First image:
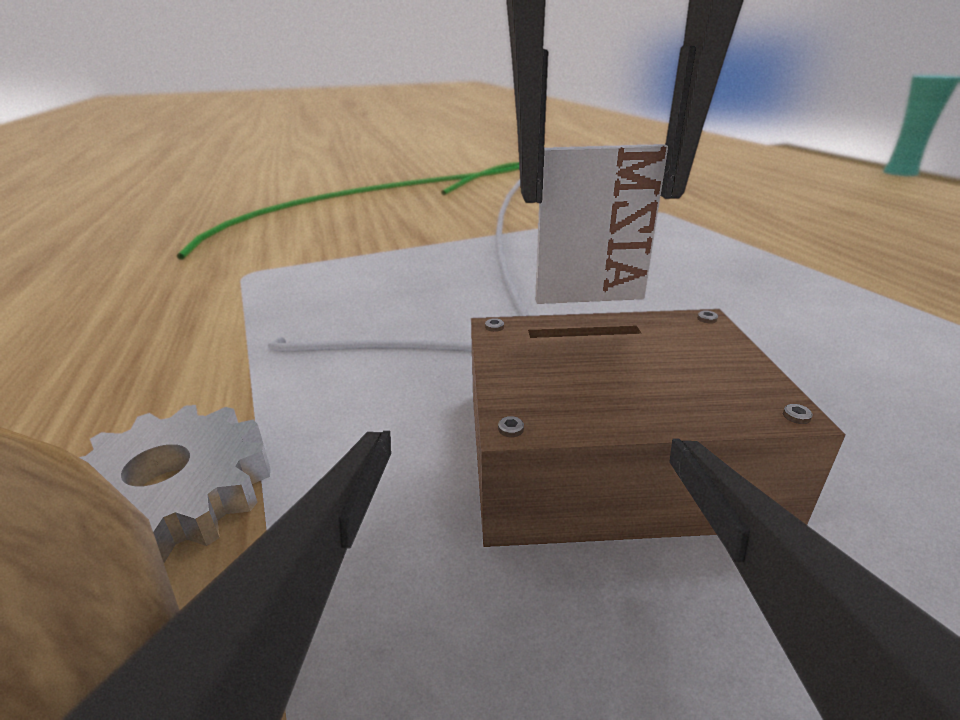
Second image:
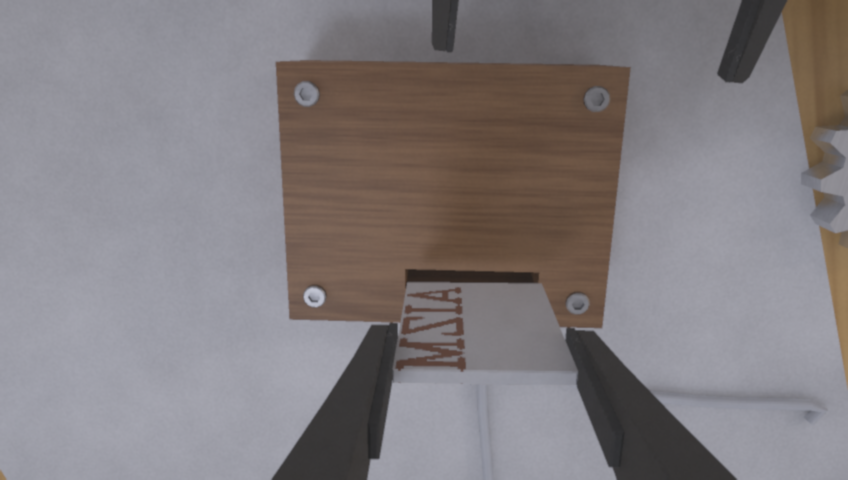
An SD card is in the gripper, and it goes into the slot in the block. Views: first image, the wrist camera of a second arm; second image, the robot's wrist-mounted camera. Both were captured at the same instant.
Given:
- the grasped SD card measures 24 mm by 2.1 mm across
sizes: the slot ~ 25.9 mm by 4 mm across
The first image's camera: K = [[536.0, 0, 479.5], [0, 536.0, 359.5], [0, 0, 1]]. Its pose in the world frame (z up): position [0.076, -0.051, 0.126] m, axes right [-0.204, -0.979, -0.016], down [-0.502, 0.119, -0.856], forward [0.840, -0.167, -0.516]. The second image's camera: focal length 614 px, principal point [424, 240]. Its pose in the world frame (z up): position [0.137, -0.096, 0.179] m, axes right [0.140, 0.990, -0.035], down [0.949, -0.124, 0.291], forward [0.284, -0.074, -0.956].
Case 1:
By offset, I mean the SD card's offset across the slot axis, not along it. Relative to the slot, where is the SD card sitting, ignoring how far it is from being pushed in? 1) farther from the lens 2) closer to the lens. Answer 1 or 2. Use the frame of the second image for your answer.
2

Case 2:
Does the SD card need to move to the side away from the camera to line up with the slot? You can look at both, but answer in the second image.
Yes
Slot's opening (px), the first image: [584, 331]
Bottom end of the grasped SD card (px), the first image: [589, 300]
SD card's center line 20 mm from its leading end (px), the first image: [598, 209]
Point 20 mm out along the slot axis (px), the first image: [592, 248]
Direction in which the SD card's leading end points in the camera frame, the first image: [0.02, 0.86, 0.52]
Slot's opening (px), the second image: [471, 280]
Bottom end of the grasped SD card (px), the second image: [474, 288]
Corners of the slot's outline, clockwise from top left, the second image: [405, 268], [539, 272], [537, 291], [405, 288]
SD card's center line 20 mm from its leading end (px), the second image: [479, 337]
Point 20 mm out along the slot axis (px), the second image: [476, 323]
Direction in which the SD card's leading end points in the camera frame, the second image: [0.03, -0.29, 0.96]
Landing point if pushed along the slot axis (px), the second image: [472, 271]
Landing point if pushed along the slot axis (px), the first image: [586, 335]

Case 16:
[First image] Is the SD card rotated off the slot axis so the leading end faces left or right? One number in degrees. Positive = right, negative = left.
0
